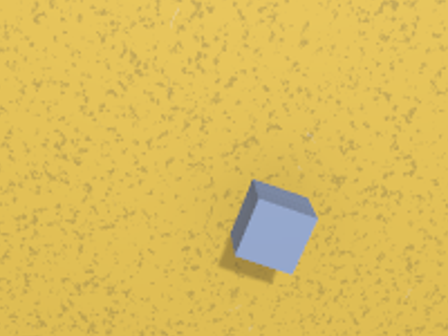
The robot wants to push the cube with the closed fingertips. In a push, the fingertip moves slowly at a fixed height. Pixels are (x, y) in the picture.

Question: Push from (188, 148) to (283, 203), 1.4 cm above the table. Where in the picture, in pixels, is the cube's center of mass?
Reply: (272, 226)

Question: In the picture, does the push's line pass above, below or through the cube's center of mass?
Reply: Above it

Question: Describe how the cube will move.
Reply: It slides, and turns clockwise by about 40° (seen from above).
